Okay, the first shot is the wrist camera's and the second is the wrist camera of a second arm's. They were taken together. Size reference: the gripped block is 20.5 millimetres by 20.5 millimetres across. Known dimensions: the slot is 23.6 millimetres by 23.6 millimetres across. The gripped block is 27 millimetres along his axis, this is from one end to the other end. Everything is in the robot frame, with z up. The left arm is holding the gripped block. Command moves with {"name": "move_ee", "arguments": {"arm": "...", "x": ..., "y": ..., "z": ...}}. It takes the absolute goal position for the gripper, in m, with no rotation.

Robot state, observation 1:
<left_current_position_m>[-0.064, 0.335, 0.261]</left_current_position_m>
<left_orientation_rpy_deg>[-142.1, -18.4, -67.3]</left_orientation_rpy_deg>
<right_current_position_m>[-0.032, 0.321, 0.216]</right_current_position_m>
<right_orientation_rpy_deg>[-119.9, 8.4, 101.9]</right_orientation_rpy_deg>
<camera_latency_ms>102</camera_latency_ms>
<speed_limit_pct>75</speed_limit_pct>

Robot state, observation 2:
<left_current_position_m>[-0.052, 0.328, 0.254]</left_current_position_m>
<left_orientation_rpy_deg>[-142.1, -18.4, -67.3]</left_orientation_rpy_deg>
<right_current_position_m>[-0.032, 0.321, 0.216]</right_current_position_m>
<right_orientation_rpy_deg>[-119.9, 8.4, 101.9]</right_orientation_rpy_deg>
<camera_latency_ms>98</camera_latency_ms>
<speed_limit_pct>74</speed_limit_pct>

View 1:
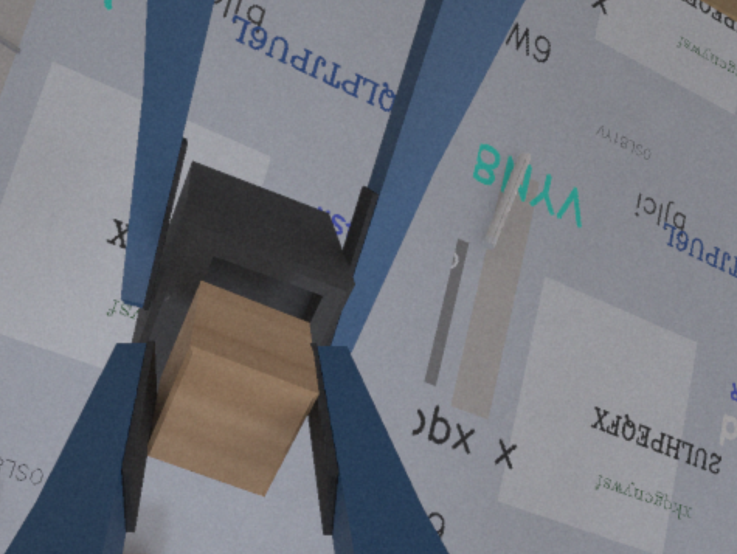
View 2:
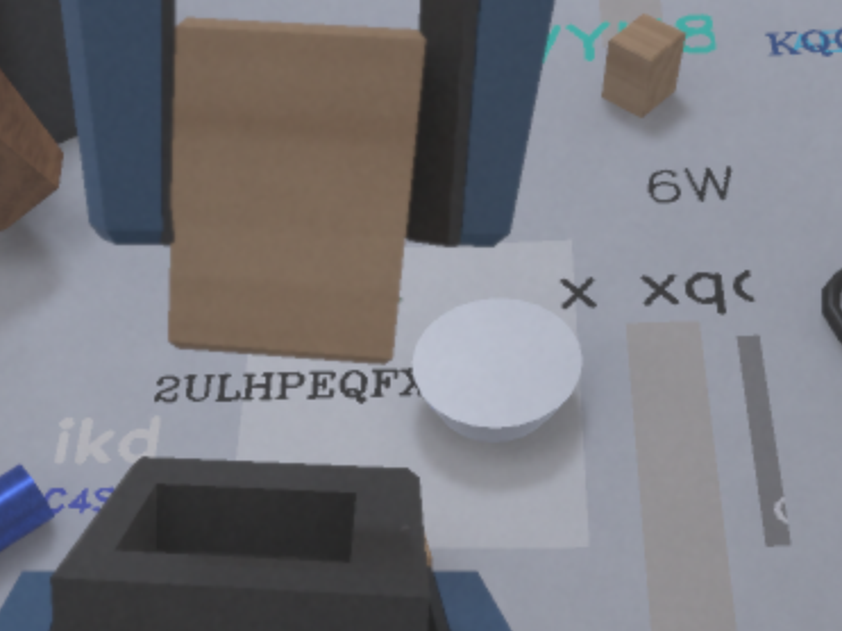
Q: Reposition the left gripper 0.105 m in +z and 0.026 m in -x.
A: {"name": "move_ee", "arguments": {"arm": "left", "x": -0.078, "y": 0.328, "z": 0.359}}

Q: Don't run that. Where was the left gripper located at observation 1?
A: [-0.064, 0.335, 0.261]
